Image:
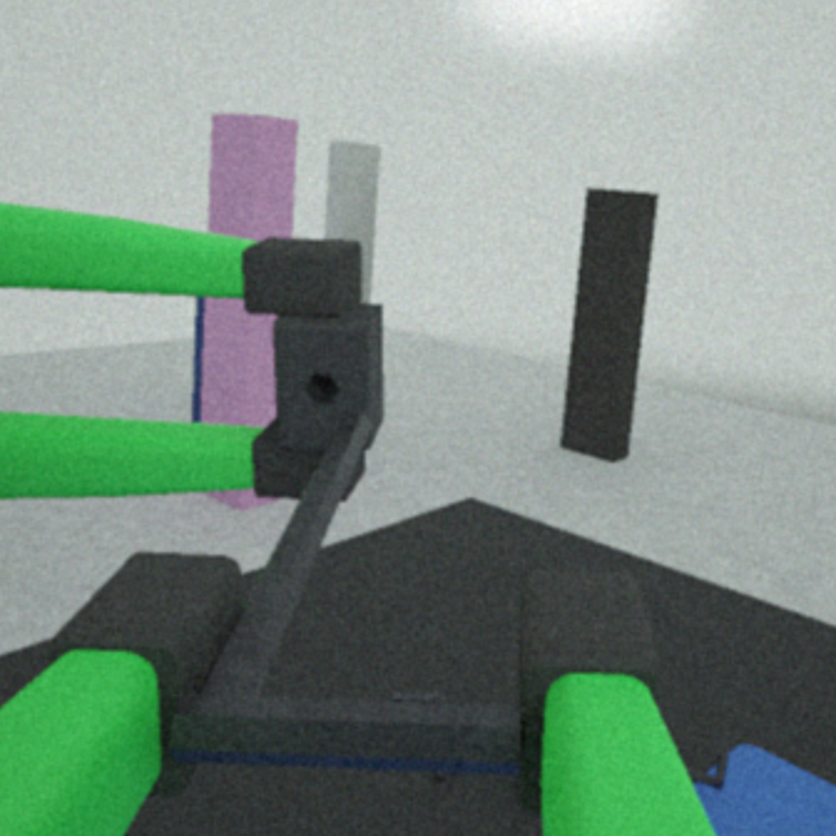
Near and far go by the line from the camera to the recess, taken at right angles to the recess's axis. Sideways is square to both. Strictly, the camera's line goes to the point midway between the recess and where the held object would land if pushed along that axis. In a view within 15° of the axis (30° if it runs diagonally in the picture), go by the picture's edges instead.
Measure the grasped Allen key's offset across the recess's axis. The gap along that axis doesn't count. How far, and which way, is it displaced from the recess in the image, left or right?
7.3 mm right

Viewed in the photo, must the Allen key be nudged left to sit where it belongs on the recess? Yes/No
Yes
